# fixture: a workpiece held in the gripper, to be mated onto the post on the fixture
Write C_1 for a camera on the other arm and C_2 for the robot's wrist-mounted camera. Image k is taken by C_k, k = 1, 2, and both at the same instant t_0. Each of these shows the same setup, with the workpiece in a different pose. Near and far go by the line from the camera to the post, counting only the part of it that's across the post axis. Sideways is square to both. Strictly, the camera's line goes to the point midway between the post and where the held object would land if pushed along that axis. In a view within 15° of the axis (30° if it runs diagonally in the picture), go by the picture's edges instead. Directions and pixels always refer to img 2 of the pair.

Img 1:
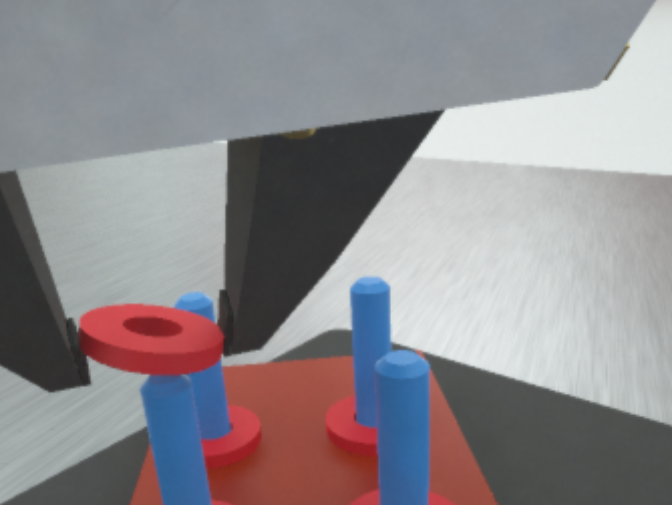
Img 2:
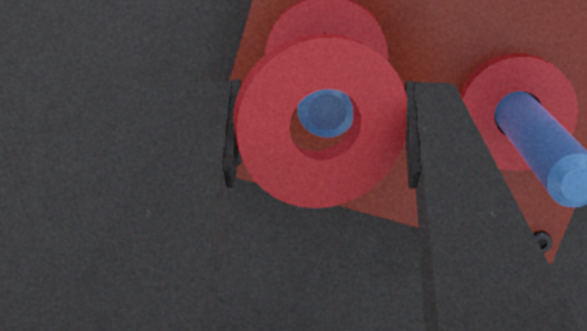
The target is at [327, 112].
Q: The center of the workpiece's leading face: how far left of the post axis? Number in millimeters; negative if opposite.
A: 1.4
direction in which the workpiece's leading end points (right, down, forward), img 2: [-0.30, -0.22, 0.93]

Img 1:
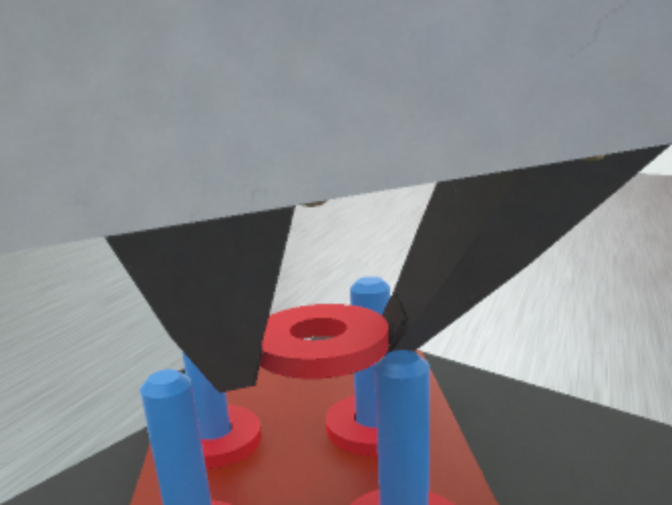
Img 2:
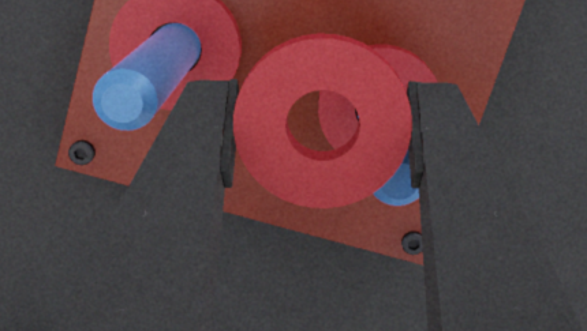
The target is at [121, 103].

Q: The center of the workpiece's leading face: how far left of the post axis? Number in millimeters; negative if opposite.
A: -31.0
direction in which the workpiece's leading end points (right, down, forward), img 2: [-0.04, -0.23, 0.97]

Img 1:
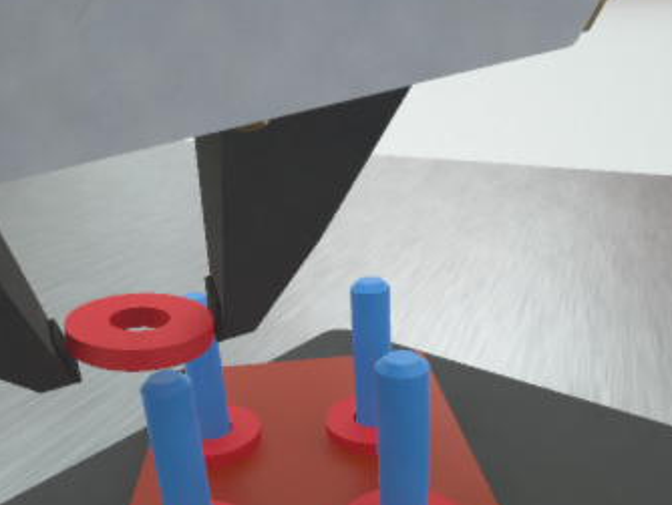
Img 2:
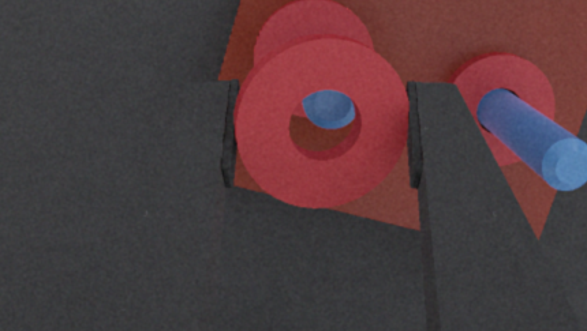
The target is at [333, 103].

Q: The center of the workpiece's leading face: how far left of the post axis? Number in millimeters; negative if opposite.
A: 3.0
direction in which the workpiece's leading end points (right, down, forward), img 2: [-0.25, -0.23, 0.94]
